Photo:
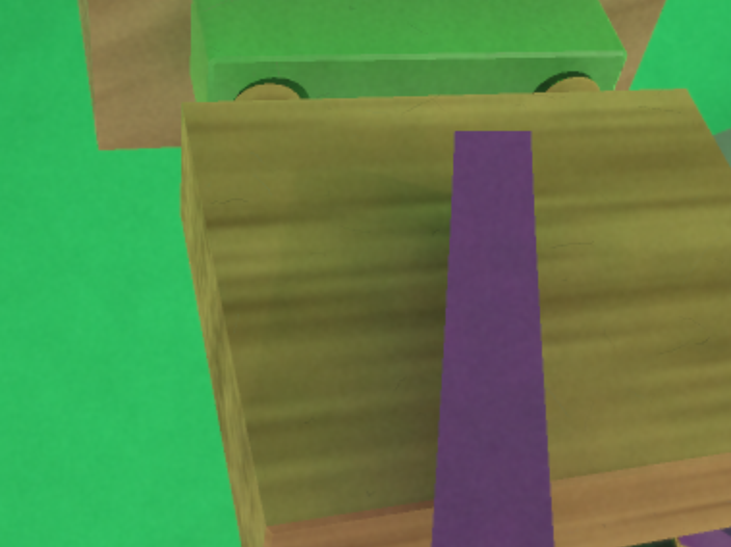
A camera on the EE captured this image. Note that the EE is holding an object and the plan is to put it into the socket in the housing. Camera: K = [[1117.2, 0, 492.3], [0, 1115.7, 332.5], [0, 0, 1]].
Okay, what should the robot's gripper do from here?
Shift the object 3.0 mm further from the camera. Then push it straight in.
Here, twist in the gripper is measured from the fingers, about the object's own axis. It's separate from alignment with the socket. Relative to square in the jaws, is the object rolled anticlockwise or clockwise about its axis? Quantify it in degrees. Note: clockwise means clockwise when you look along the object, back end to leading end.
13° clockwise
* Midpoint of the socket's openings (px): (423, 103)
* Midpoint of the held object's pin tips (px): (423, 102)
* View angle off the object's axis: 45°
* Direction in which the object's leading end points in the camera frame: [-0.29, -0.79, 0.54]
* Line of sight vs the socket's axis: 46°
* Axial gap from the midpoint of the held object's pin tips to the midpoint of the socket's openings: 2.8 mm
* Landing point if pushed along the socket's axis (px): (416, 83)
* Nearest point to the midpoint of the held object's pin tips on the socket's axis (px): (430, 122)
